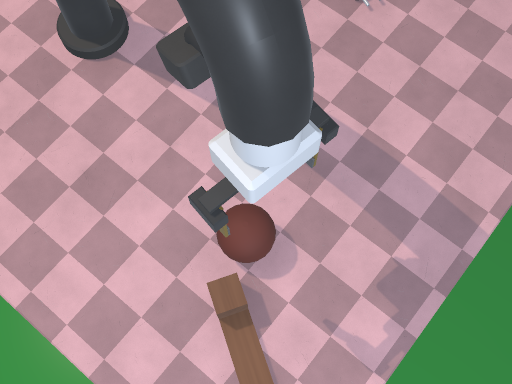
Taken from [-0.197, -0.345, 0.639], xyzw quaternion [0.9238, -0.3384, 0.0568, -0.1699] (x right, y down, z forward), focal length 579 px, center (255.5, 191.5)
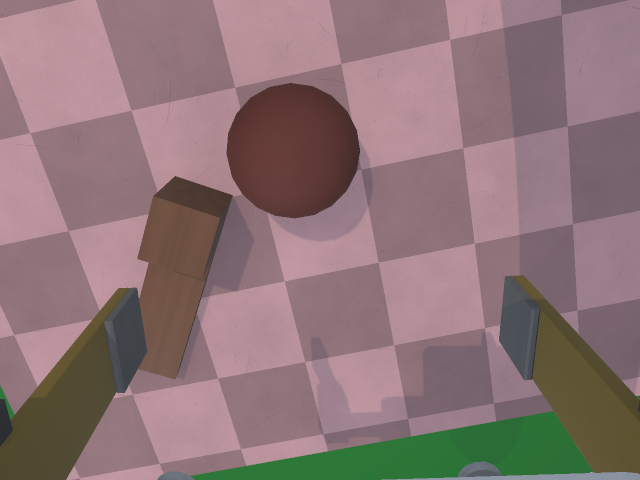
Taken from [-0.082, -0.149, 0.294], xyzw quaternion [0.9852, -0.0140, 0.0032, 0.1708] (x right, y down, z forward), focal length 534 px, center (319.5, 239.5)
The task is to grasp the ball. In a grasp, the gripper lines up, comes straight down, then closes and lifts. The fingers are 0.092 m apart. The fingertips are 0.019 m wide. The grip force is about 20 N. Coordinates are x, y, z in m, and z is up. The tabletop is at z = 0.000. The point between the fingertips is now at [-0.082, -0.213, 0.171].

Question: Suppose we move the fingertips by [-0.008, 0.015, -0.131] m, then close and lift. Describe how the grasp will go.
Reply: It's held firmly, and lifts cleanly.

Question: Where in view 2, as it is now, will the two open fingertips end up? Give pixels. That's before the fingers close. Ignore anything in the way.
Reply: [204, 162] and [396, 156]

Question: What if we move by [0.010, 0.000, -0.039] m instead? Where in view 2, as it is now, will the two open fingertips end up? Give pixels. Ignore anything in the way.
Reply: [210, 261] and [492, 252]

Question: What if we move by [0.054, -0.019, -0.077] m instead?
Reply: [340, 267] and [567, 260]

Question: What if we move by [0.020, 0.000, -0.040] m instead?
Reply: [241, 259] and [522, 250]

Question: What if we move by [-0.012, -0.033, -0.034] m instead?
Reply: [150, 358] and [423, 349]

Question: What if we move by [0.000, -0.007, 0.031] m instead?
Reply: [101, 421] and [548, 407]

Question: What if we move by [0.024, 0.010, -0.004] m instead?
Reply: [237, 274] and [595, 262]

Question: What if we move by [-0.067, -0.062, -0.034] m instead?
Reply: [9, 435] and [267, 427]
